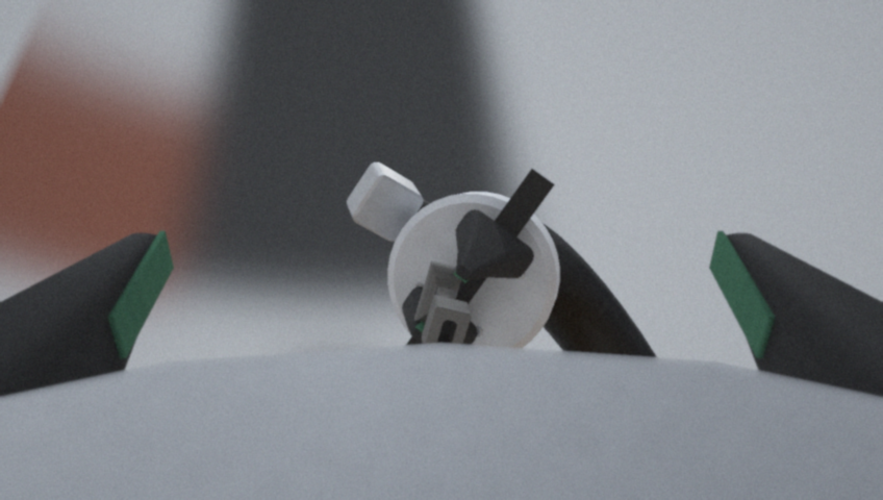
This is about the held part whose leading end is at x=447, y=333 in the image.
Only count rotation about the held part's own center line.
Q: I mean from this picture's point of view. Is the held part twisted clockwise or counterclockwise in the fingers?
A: counterclockwise
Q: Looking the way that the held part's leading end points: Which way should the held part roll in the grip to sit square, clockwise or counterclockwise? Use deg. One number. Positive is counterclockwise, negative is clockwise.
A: 18
